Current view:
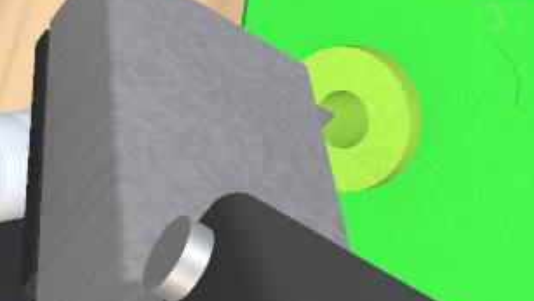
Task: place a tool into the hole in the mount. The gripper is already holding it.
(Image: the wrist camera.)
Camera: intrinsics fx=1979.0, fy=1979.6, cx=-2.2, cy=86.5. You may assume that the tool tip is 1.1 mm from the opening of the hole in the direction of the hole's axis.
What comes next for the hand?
It's lined up and straight, so guide it straight in.
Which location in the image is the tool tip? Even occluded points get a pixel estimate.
(332, 115)
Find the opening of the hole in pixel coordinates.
(342, 119)
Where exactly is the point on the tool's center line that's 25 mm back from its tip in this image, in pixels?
(209, 134)
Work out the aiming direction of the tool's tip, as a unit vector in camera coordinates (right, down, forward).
[0.59, -0.06, 0.80]
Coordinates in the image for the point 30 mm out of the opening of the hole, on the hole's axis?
(193, 143)
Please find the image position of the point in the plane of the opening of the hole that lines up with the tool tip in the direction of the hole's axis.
(337, 114)
